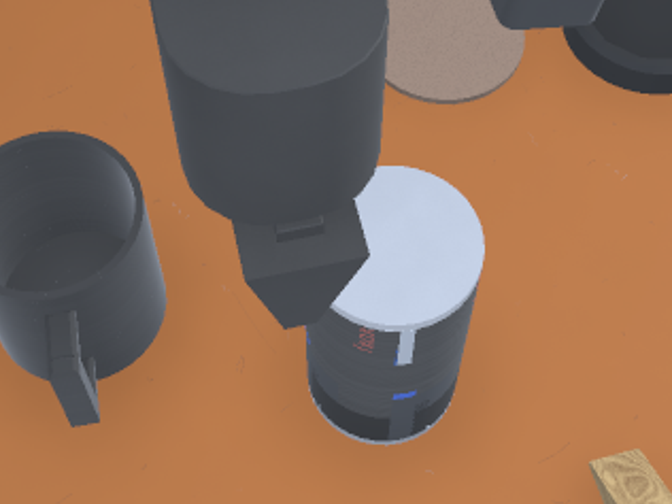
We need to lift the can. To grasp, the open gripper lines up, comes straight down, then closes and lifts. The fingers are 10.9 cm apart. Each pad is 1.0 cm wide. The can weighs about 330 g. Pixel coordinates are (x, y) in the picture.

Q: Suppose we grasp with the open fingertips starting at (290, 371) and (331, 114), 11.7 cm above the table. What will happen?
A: It slips out as the fingers close.
